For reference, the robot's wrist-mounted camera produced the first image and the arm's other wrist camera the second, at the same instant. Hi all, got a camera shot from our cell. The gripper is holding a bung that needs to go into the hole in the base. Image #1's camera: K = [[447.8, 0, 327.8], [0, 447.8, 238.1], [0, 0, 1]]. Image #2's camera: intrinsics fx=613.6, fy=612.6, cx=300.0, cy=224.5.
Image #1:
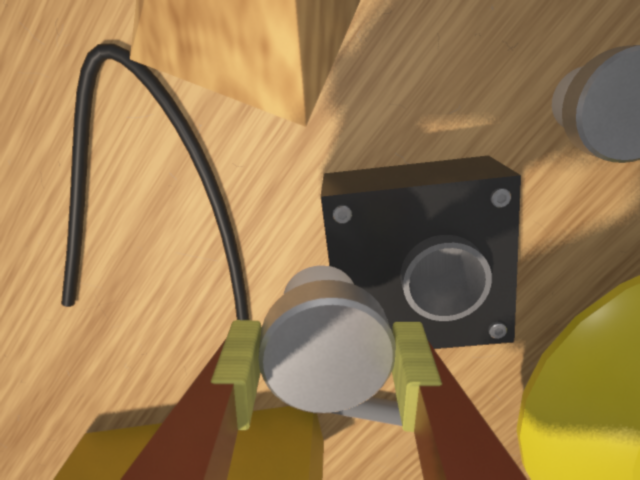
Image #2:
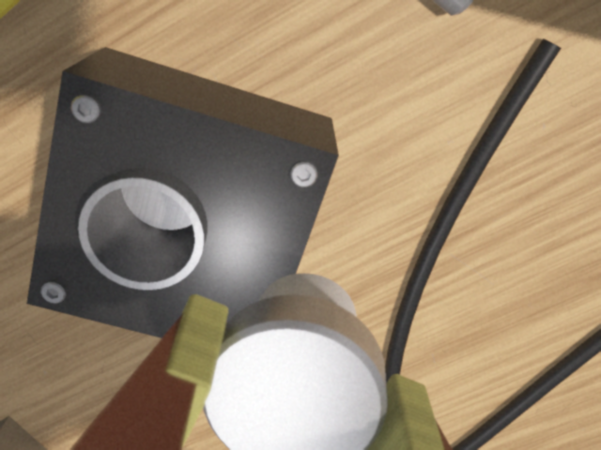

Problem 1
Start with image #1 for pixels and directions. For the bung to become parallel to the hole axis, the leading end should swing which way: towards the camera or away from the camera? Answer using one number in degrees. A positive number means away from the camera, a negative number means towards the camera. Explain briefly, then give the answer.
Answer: Leading end at (320, 298)
20 mm back along its center line: (326, 343)
If it were straight, that would be at (316, 342)
The difference has a component of 2.5 px away from the camera
At about 3.84 px/mm, that's 2.5 / 3.84 = 0.7 mm
Its tail end leans asin(0.7 / 20) = 2° that way, so its leading end points towards the camera
Answer: 2

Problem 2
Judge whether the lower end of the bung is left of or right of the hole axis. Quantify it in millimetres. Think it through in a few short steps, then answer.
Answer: Leading end at (320, 298), hole at (447, 283)
Gap along the axis ≈ 8.3 mm
Pushed straight in, it lands at (321, 284)
Its miss has a component of 123.8 px left
Scale that way ≈ 3.57 px/mm
Offset = 123.8 / 3.57 = 34.7 mm
Answer: 34.7 mm left

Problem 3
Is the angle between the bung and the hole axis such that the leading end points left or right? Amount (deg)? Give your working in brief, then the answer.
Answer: Leading end at (320, 298)
20 mm back along its center line: (326, 343)
If it were straight, that would be at (316, 342)
The difference has a component of 9.1 px right
At about 4.42 px/mm, that's 9.1 / 4.42 = 2.1 mm
Its tail end leans asin(2.1 / 20) = 6° that way, so its leading end points left
Answer: 6° left

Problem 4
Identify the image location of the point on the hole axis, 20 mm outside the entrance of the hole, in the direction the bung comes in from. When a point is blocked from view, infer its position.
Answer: (466, 321)

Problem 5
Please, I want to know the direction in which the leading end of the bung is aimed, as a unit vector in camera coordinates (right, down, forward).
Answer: [-0.09, -0.37, 0.92]

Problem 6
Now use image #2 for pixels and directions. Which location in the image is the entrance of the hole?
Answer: (141, 236)

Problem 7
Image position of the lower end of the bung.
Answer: (306, 318)

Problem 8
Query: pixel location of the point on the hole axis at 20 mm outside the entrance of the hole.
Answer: (113, 288)

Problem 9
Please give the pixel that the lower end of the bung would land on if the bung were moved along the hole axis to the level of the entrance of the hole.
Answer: (305, 295)

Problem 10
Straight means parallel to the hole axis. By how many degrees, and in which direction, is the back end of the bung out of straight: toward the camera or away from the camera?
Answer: 2°, toward the camera
